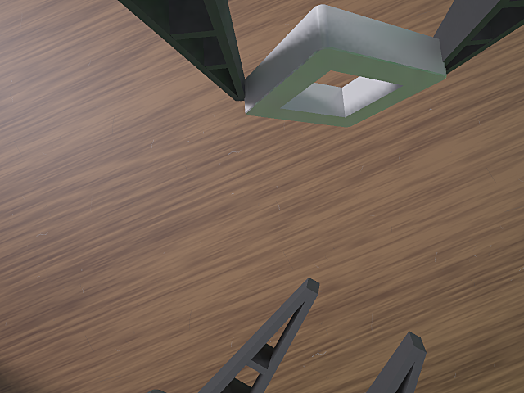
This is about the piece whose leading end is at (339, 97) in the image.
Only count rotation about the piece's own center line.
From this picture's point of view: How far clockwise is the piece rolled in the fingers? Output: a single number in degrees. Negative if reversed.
+31
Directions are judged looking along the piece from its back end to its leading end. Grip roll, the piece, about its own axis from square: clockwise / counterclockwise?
Counterclockwise
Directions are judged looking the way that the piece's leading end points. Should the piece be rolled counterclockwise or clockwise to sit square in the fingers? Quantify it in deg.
31° clockwise
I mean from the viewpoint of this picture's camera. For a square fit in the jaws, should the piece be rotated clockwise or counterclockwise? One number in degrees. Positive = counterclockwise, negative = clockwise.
+31
